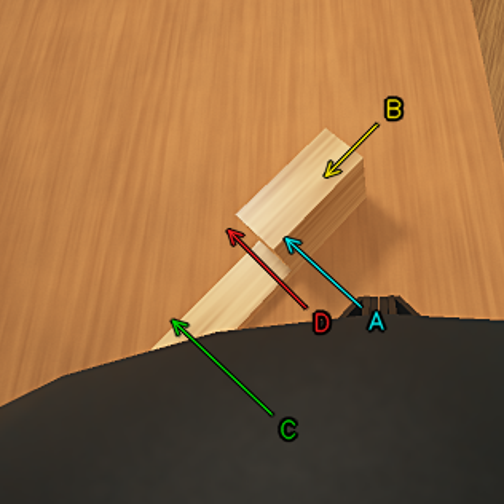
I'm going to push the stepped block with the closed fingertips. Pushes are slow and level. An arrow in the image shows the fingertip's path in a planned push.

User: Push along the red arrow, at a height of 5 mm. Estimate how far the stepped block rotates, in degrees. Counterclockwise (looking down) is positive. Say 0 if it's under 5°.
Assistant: -42
